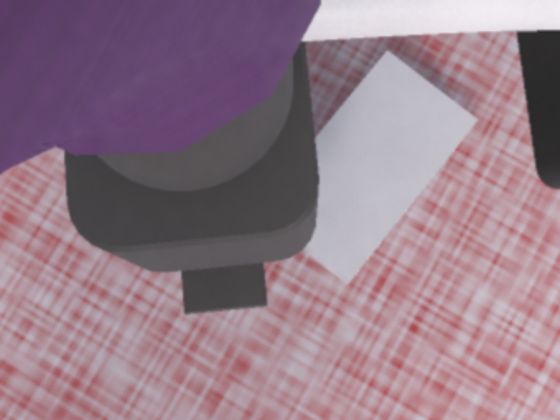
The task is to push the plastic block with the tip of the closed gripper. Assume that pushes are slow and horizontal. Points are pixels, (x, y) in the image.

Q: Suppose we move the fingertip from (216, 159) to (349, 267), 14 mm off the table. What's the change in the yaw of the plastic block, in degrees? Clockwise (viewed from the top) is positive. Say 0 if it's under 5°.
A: -46

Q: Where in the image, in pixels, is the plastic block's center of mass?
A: (367, 169)
